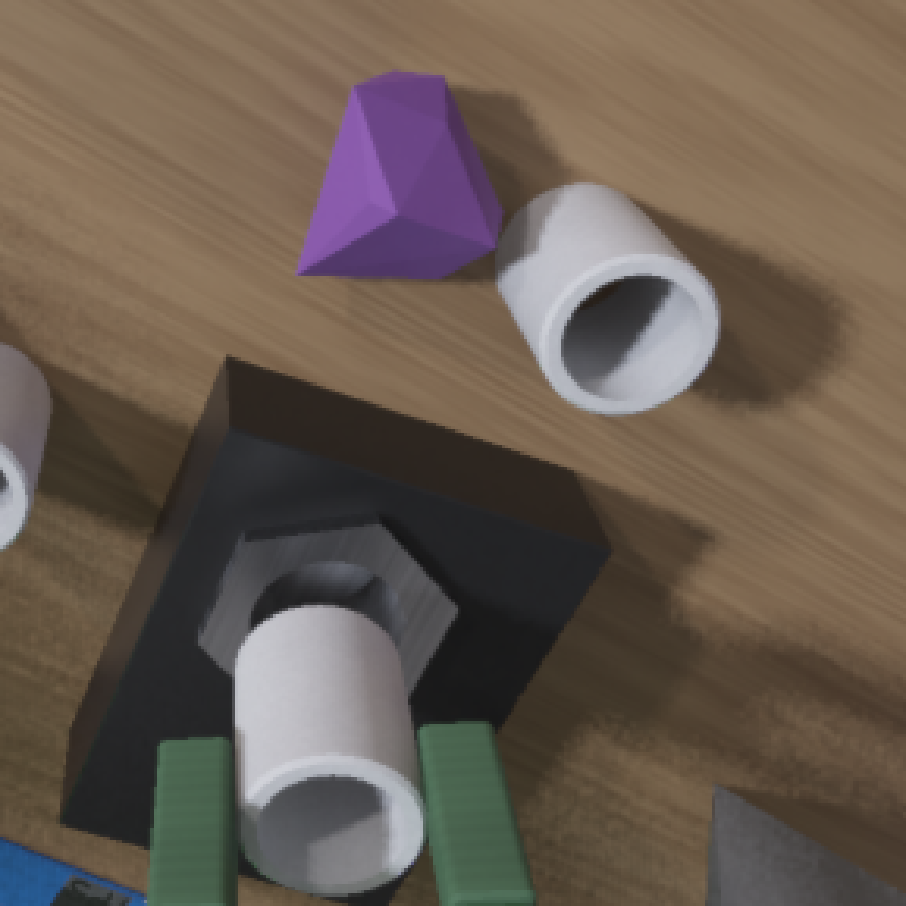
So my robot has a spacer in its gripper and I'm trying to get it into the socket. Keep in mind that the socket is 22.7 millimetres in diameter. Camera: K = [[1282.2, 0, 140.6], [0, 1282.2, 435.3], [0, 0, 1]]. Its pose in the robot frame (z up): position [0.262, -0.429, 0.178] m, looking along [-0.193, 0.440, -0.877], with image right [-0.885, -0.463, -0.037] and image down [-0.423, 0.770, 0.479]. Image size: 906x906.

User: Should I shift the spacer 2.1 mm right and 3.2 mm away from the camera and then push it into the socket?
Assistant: Yes. It's already straight, so go ahead.

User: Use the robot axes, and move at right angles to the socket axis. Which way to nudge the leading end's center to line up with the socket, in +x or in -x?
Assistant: -x

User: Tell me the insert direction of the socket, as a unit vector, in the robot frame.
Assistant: [0.00, 0.00, -1.00]

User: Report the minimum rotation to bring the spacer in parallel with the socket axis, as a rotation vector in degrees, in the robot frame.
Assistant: [1, -1, 0]

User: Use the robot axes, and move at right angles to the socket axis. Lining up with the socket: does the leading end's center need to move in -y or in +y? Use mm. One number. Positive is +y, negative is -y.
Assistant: 1.2
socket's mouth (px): [326, 627]
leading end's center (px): [317, 672]
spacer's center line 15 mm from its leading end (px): [324, 749]
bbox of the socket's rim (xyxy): [248, 562, 405, 687]
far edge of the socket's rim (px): [334, 687]
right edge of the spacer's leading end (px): [400, 664]
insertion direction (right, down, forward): [0.04, -0.48, 0.88]
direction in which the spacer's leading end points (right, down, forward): [0.06, -0.48, 0.88]

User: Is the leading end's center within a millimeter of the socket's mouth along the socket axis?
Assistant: no
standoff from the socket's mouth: 13.9 mm
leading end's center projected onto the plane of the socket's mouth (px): [309, 611]
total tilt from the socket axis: 2°
